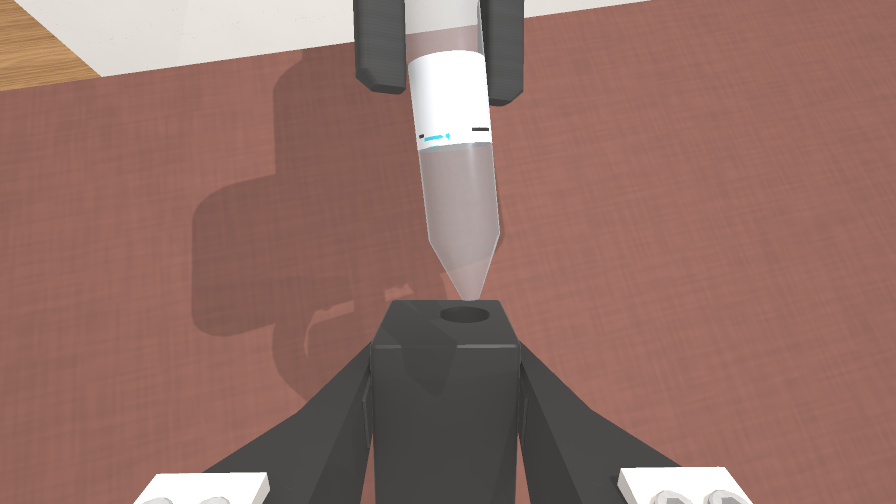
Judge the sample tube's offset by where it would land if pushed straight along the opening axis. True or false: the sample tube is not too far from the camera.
True

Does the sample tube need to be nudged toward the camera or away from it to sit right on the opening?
Away from it

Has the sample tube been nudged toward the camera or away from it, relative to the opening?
Toward it

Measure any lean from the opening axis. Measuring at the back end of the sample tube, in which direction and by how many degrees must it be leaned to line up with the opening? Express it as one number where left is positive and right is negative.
-6°

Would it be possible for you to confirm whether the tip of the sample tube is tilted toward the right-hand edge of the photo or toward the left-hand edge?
It is tilted toward the right-hand edge.

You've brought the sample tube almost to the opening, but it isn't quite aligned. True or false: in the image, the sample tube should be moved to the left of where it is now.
True
